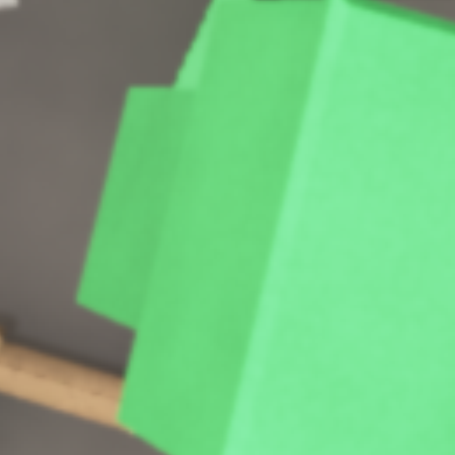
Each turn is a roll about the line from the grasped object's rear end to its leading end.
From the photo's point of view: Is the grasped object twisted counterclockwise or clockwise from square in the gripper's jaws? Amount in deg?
clockwise, 17 degrees
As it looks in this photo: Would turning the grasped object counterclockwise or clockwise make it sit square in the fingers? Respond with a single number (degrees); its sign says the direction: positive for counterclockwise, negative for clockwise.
+17
